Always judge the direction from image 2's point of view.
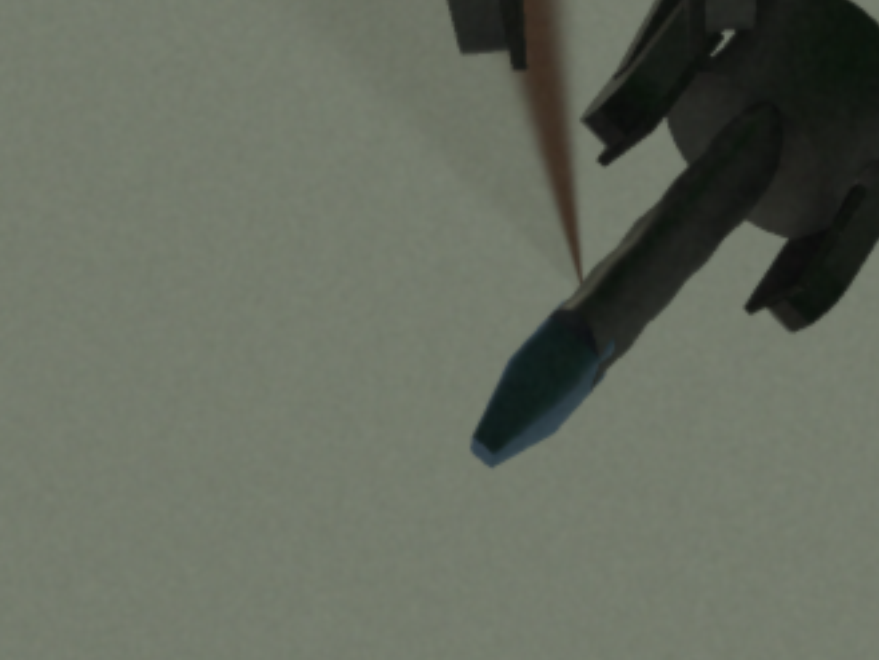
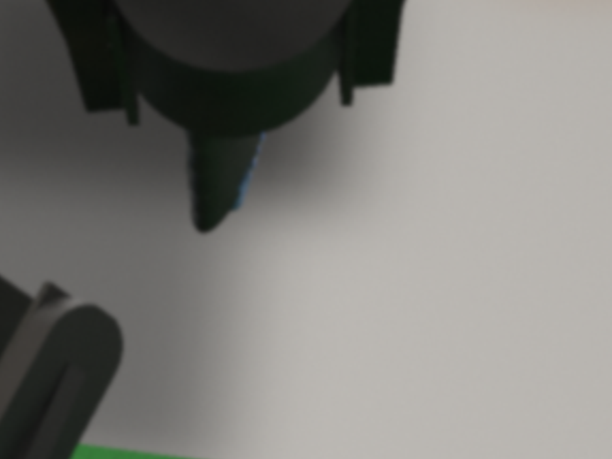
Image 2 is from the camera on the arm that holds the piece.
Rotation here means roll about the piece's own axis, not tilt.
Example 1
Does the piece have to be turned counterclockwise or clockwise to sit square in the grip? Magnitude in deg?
counterclockwise, 21°
